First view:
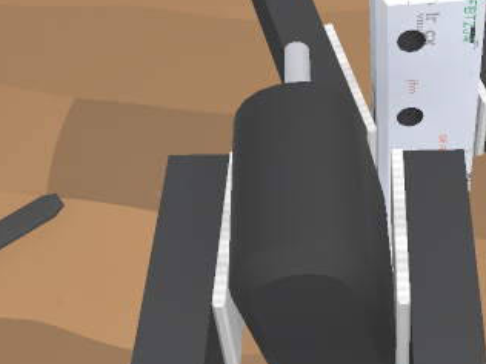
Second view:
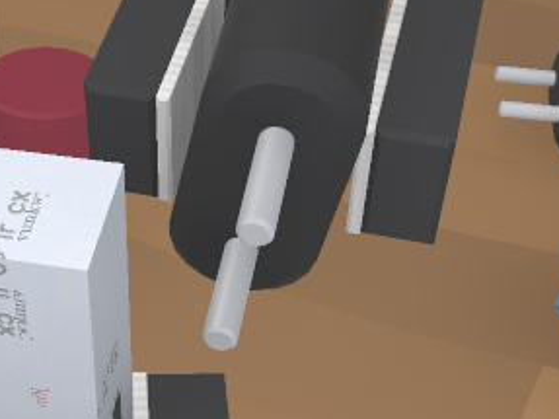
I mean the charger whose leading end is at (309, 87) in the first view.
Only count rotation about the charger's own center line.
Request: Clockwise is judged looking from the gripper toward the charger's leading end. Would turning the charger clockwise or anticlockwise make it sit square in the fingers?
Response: Clockwise
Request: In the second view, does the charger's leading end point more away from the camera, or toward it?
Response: Toward
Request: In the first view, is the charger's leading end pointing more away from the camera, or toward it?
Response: Away
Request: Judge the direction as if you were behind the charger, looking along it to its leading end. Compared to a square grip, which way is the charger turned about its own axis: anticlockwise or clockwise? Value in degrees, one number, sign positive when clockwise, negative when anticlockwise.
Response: -10.6
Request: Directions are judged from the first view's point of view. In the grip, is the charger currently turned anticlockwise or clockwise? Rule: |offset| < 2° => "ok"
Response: Anticlockwise
